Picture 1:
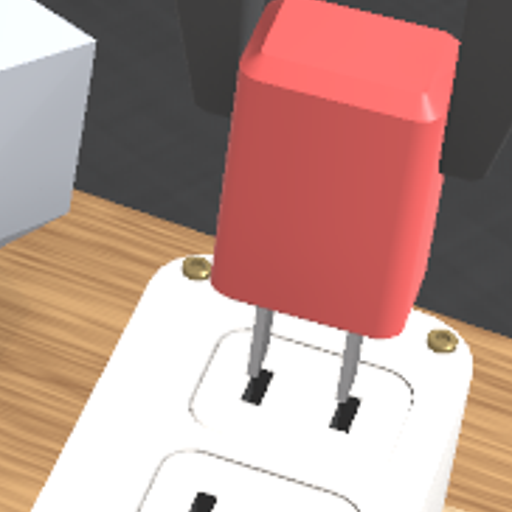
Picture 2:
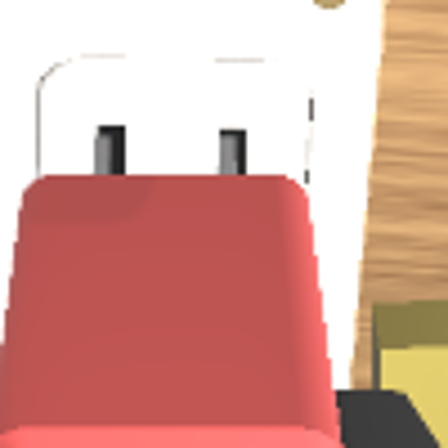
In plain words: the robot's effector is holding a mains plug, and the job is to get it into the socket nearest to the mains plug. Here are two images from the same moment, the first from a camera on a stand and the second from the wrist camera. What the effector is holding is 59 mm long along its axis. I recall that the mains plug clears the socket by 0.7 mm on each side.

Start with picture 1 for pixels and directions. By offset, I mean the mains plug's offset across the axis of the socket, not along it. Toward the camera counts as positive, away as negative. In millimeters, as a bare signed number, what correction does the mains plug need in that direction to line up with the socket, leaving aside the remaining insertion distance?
1.4
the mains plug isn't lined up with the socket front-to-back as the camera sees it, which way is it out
back, away from the camera
